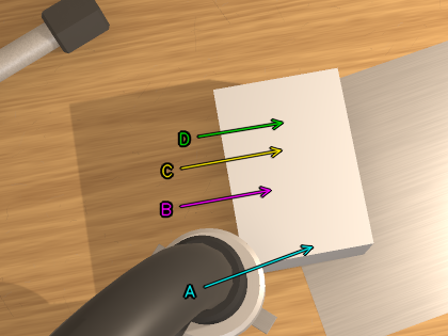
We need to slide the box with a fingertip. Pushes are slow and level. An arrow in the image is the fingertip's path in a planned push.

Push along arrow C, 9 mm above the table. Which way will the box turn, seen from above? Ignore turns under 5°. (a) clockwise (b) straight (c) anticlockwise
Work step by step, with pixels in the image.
The push goes from [181, 168] to [280, 150].
In the image, it goes mostly right.
The center of mass is at [291, 175]. Projected to the push's height, it's at [290, 182].
The push's line passes above the center of mass.
Pushing right, above the center of mass, turns it clockwise.
Answer: a
